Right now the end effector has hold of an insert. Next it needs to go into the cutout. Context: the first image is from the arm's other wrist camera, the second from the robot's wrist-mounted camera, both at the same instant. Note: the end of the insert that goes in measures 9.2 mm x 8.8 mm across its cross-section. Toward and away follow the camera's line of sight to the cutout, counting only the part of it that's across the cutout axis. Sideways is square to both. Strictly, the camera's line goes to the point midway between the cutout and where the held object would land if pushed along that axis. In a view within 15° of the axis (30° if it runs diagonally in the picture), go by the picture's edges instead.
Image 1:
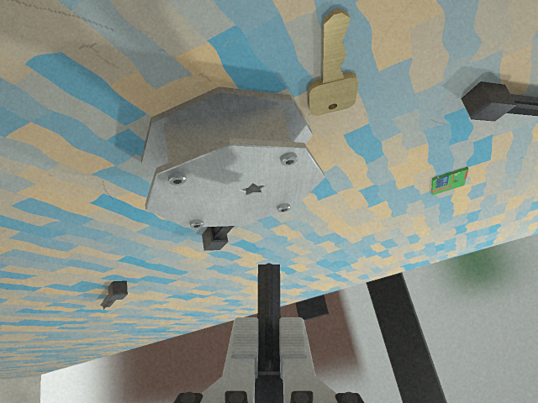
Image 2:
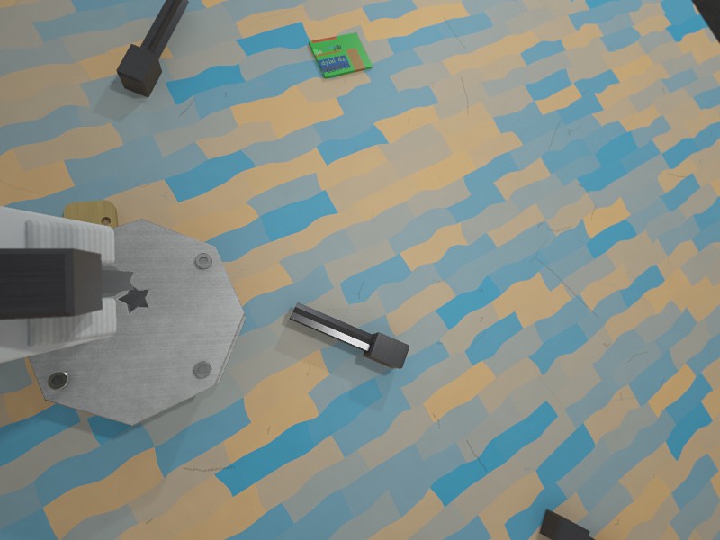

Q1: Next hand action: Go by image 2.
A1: Tilt the insert's tail end 8.1 degrees up in the image and 8.7 degrees away from the camera, pivoting on its leading end. Move the insert 2.6 mm down in the image and 3.5 mm away from the camera. Then guide it straight in.

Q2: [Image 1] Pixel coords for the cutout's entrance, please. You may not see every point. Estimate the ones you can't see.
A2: [253, 189]

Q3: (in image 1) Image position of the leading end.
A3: [269, 265]

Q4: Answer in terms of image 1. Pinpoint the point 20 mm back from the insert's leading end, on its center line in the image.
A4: [269, 314]

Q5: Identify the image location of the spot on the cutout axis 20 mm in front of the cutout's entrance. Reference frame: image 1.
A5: [261, 231]

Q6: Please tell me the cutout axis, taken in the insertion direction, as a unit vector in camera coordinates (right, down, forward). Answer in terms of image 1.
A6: [-0.20, -0.90, 0.40]

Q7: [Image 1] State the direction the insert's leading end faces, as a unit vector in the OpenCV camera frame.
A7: [0.00, -0.93, 0.36]

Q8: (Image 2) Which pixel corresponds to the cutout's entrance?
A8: [134, 298]

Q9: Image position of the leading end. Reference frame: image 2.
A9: [120, 281]

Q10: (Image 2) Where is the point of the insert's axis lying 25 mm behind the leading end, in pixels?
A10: [94, 281]

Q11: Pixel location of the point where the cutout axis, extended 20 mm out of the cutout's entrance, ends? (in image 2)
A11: [118, 289]

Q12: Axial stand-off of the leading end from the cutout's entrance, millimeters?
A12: 34.0 mm

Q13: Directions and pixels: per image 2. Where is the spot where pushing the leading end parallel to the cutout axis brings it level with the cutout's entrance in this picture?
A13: [146, 297]

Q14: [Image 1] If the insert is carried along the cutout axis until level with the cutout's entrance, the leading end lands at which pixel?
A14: [254, 193]

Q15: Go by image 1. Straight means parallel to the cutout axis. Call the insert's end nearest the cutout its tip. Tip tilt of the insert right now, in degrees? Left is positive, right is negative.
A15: -11.7°

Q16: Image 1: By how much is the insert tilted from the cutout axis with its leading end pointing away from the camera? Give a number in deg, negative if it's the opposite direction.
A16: -2.0

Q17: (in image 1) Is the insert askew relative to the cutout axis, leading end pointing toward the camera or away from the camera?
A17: Toward
